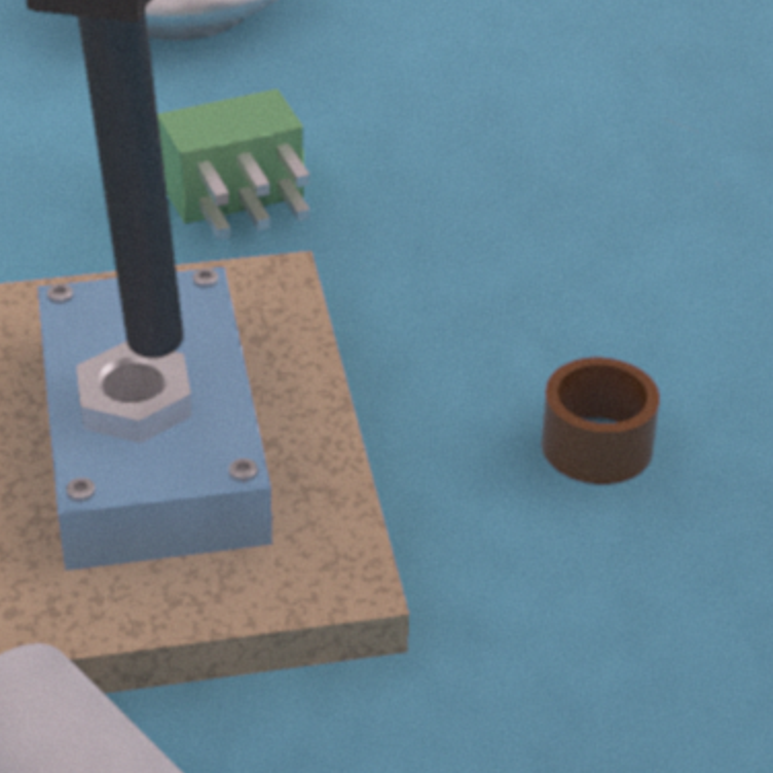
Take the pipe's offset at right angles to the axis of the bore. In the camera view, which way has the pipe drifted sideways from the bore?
To the right

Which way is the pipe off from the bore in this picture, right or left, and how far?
Right, 5.8 mm

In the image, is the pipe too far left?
No

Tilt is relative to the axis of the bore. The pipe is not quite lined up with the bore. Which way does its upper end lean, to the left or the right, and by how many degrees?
To the left, 2°

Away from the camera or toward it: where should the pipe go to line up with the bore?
Away from it

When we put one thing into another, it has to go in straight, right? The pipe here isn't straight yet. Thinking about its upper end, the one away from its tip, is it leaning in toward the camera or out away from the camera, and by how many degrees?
In toward the camera, 8 degrees.
